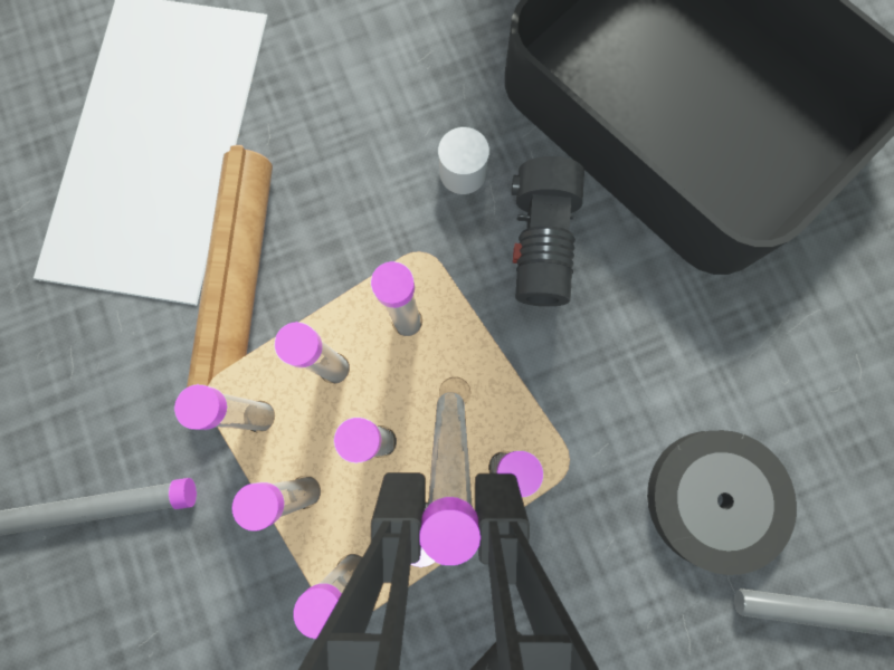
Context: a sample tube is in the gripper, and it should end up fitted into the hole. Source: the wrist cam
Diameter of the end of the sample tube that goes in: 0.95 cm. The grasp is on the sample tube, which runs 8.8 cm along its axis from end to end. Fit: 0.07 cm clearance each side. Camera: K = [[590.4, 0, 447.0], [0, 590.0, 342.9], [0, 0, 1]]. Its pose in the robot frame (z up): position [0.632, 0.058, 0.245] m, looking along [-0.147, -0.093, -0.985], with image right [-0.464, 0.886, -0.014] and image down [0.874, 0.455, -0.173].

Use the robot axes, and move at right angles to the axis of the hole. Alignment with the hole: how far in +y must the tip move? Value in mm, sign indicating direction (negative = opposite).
-0.7
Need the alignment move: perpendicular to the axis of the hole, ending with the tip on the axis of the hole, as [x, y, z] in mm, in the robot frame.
[-4.6, -0.7, 0.0]
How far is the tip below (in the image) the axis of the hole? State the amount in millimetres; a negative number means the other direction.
4.4
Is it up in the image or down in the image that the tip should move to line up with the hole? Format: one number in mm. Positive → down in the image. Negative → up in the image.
-4.4
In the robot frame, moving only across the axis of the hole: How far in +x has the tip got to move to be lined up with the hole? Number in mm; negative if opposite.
-4.6
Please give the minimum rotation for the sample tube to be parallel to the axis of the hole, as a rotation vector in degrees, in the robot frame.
[10, -18, 0]
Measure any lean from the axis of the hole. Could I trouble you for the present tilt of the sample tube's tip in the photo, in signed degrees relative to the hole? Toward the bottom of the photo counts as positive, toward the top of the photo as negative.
-20°
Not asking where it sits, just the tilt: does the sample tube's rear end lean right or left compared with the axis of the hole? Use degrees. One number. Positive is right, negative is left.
0
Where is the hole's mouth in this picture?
(454, 392)
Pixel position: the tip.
(450, 405)
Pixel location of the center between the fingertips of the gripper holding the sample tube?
(450, 491)
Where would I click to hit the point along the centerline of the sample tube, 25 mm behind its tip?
(450, 429)
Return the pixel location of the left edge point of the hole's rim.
(438, 392)
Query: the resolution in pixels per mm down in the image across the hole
2.9
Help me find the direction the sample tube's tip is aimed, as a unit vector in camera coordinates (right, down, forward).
[0.01, -0.18, 0.98]
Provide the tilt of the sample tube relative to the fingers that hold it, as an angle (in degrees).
0°
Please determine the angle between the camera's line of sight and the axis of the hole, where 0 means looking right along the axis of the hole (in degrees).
5°
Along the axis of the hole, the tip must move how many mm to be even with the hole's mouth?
Can't tell exactly from nearly end-on: about 0 to 17 mm. A look from the side would settle it.
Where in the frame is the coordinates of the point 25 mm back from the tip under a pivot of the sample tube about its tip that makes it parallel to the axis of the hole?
(449, 399)
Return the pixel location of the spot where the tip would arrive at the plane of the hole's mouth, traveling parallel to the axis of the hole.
(450, 405)
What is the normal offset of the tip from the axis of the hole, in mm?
4.6 mm
